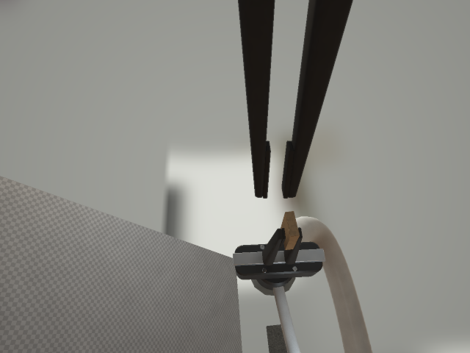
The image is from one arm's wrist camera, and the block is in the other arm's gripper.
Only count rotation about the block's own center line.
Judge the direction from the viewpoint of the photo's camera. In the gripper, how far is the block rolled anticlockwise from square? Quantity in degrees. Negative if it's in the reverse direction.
4
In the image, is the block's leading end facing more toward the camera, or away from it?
Toward
